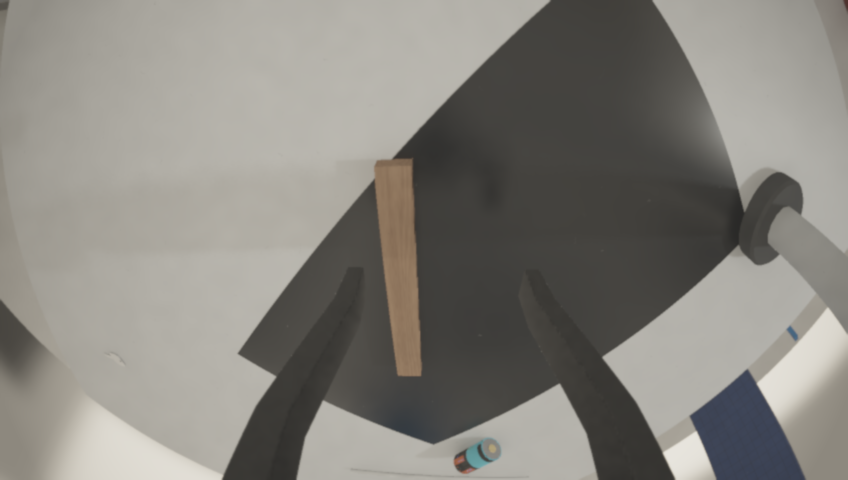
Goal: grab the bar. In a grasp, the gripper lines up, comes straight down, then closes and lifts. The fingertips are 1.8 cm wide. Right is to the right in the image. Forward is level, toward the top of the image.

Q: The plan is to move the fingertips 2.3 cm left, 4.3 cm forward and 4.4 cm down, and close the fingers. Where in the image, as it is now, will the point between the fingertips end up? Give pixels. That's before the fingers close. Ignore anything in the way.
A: (400, 168)

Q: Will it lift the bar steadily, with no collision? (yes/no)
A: yes
